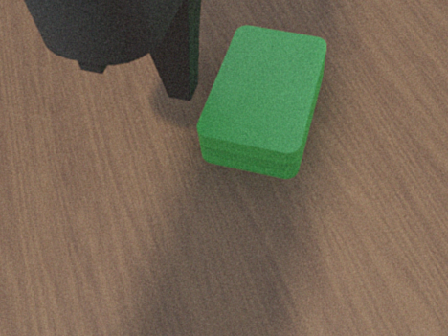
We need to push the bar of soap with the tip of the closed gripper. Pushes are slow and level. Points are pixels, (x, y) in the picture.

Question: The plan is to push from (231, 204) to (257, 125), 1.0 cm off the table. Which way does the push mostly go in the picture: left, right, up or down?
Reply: up

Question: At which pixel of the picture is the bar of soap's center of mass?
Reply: (265, 97)

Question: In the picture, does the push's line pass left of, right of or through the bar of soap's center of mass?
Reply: Through it

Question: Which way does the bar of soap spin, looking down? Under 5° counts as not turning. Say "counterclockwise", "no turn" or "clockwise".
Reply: no turn
